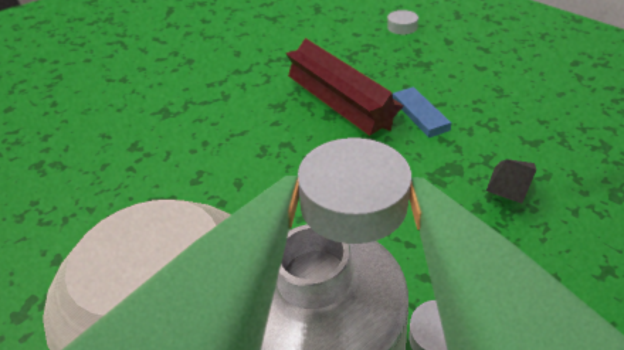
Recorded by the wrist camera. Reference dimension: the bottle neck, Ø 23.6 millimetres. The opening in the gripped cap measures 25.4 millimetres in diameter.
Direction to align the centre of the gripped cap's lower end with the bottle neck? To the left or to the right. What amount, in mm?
left, 13.2 mm

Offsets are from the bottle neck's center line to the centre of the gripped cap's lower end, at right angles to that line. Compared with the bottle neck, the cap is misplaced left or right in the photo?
Right

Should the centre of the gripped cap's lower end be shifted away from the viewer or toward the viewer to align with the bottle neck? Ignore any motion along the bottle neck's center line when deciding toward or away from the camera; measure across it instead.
away

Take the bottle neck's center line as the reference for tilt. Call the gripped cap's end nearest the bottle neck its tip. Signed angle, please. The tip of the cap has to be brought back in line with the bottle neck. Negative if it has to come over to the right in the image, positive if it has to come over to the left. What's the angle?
-2°

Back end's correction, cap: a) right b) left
b
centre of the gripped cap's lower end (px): (354, 203)
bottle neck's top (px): (311, 252)
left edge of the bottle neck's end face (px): (273, 255)
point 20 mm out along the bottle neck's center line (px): (305, 206)
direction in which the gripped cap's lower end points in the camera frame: [-0.03, 0.77, 0.63]
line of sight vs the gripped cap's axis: 45°
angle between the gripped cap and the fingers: 68°
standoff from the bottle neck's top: 22.3 mm
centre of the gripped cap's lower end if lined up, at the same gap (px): (305, 200)
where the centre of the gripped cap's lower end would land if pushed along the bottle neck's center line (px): (356, 255)
